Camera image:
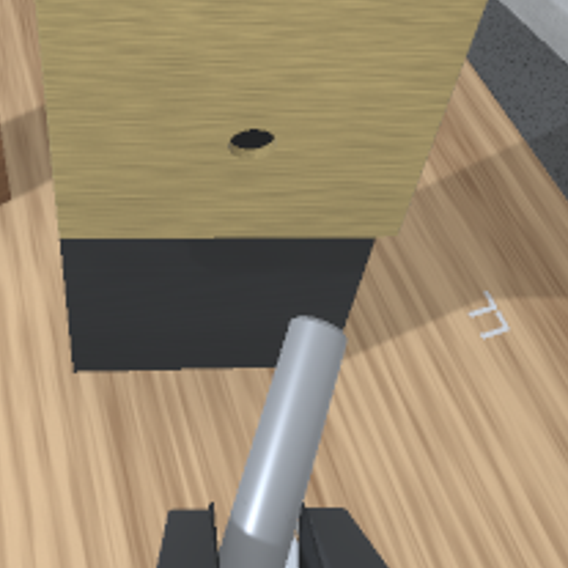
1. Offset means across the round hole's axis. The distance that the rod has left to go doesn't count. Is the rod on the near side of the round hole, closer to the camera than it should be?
Yes
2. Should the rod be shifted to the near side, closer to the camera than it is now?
No
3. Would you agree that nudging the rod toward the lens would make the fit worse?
Yes
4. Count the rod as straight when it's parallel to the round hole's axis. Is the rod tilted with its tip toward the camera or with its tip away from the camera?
It's tilted 12° with its tip toward the camera.
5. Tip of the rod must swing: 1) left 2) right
1
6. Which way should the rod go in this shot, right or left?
It should go left.
